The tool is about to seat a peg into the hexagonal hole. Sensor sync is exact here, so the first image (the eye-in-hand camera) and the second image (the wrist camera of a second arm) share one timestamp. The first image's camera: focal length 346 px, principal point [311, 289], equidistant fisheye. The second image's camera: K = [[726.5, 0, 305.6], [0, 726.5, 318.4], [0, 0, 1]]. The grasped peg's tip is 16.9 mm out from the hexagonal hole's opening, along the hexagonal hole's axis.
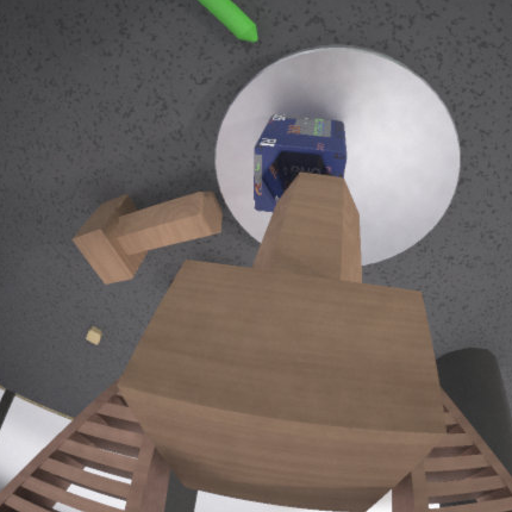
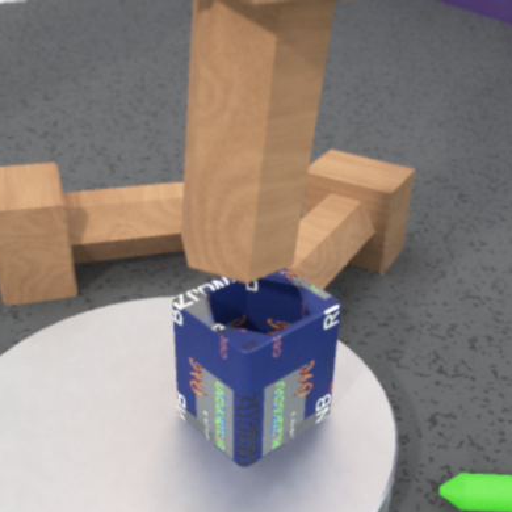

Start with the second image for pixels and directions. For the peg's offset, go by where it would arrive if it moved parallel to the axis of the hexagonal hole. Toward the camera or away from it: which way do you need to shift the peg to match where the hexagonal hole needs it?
Away
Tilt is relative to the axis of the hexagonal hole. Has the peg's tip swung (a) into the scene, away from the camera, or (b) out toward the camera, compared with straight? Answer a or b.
a
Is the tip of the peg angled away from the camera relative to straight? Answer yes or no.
yes
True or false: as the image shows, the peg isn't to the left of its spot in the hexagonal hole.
False
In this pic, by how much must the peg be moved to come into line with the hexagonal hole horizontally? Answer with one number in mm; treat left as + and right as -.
-5.3 mm
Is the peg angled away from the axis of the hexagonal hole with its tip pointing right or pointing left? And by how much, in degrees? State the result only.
left, 5 deg
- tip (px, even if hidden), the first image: [318, 206]
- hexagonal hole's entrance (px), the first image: [297, 183]
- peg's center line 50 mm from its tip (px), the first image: [300, 314]
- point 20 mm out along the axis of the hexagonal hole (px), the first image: [292, 211]
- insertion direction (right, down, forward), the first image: [0.05, -0.71, 0.70]
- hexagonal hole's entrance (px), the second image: [257, 300]
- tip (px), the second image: [236, 253]
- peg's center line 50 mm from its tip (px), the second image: [259, 28]
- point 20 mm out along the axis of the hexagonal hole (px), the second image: [259, 229]
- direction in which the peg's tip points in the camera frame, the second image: [-0.15, 0.80, 0.58]
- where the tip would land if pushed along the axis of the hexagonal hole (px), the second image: [235, 314]
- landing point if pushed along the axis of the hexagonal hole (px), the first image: [320, 182]
